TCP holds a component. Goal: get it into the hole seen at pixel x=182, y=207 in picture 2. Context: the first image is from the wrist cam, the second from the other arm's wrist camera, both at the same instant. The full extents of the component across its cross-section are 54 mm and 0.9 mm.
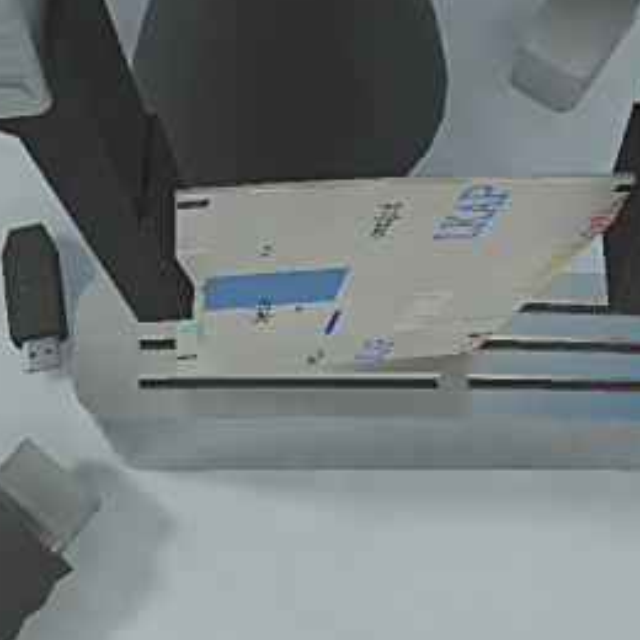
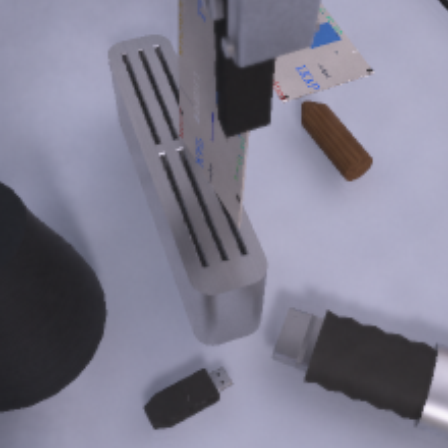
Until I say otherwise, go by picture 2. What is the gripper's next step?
Swing the component's upper end 3 degrees left and 7 degrees to the near side, pivoting on its bottom. Turn it 6 degrees clockwise, as seen from its upper end. Move the component 10 mm left and 10 mm to the near side. Then push it straight in.

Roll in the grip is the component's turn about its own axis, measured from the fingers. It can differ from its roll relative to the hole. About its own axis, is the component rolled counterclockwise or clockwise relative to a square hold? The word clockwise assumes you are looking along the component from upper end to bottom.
Counterclockwise
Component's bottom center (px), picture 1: x=326, y=361
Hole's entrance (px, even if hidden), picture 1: x=288, y=302
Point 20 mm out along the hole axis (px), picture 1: x=287, y=260
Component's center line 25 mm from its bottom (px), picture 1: x=346, y=325
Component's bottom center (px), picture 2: x=208, y=178
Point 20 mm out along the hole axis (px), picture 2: x=179, y=175
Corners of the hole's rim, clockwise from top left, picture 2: x=160, y=155, x=164, y=154, x=206, y=263, x=202, y=265
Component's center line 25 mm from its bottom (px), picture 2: x=209, y=130
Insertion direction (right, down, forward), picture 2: [-0.01, 0.55, 0.84]
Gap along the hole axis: 4 mm
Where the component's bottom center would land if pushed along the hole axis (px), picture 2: x=208, y=184
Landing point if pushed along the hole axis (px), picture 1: x=326, y=367
